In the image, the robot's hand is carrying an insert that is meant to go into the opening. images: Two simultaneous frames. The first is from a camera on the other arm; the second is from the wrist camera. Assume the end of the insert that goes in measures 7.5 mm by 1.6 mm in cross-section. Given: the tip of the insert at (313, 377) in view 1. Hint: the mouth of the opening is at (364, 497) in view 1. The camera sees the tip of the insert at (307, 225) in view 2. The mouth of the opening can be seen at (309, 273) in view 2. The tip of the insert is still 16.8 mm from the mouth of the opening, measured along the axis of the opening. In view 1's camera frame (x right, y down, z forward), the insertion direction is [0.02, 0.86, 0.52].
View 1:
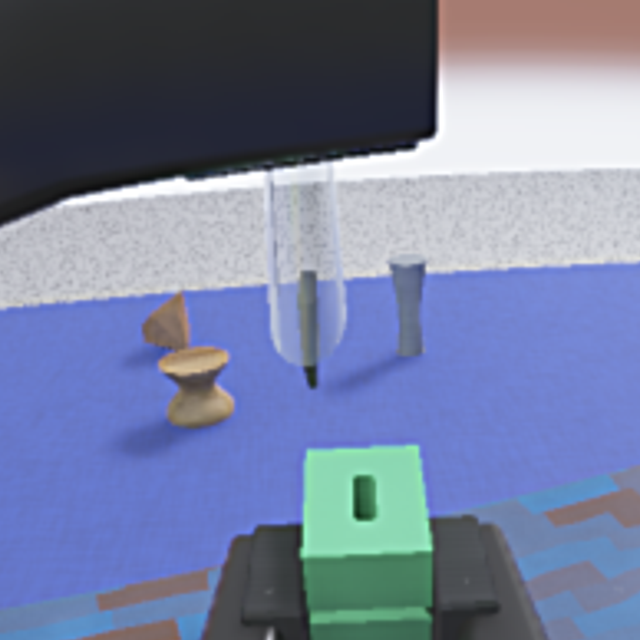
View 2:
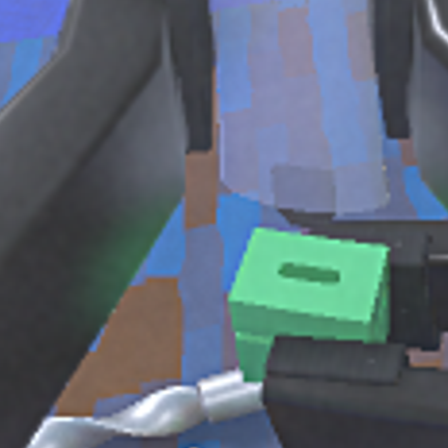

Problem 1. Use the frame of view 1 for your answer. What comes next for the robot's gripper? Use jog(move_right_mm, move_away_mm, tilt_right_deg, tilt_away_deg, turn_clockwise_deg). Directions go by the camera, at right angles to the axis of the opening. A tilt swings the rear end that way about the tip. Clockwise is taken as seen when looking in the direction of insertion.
jog(4.7, 1.4, 0, 0, 0)
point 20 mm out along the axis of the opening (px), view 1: (357, 340)
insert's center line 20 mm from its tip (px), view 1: (300, 190)
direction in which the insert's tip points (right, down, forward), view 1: [0.03, 0.86, 0.51]
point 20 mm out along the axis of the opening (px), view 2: (302, 180)
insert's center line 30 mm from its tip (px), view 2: (292, 49)
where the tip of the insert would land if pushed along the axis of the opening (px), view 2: (312, 301)
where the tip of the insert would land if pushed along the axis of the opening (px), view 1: (323, 507)
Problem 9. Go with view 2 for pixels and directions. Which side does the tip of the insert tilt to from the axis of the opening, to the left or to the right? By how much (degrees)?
0°
